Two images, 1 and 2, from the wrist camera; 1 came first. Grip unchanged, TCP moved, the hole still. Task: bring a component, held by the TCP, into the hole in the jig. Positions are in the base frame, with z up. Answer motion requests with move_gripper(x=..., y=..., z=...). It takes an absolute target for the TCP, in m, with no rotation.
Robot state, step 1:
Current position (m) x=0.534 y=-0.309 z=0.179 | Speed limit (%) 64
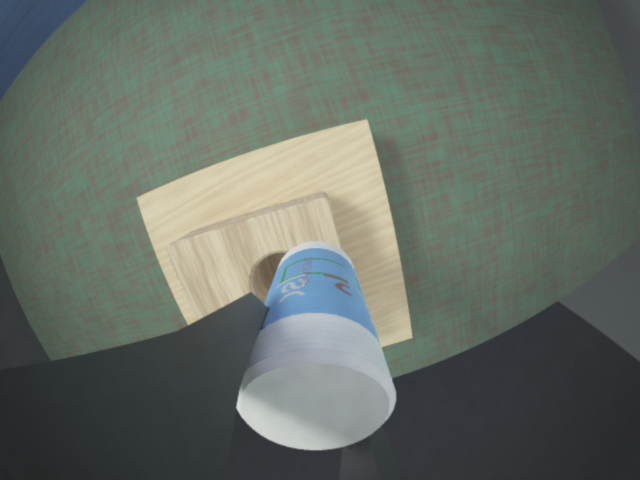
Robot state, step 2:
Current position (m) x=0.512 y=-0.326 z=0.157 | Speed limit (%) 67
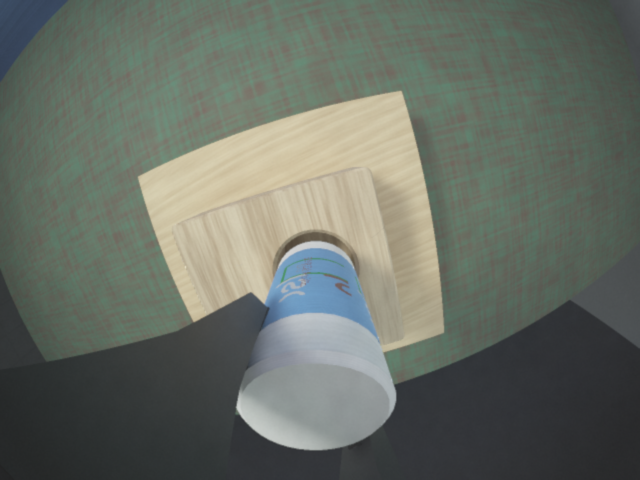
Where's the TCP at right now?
x=0.512 y=-0.326 z=0.157

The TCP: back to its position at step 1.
move_gripper(x=0.534, y=-0.309, z=0.179)
